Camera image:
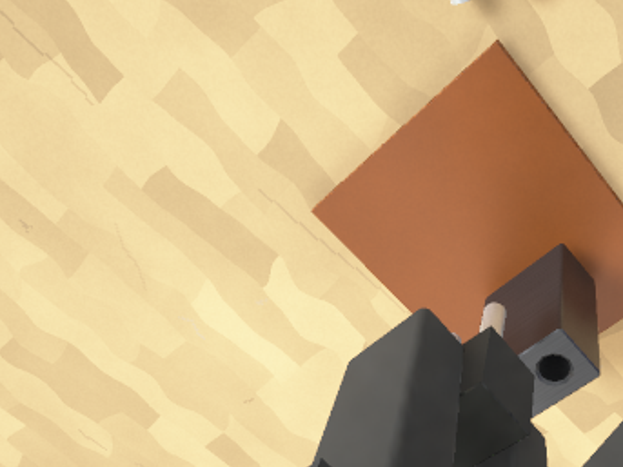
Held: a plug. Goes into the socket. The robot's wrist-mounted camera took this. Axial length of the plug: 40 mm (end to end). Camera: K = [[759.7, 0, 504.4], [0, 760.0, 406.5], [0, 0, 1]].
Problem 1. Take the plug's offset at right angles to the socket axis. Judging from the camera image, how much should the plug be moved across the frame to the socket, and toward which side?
14.6 mm toward the right
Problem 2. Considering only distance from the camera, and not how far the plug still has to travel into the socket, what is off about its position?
It is too close to the camera
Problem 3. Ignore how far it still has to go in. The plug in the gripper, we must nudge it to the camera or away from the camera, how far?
Away from the camera, 12.8 mm.
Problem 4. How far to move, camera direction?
12.8 mm away from the camera.
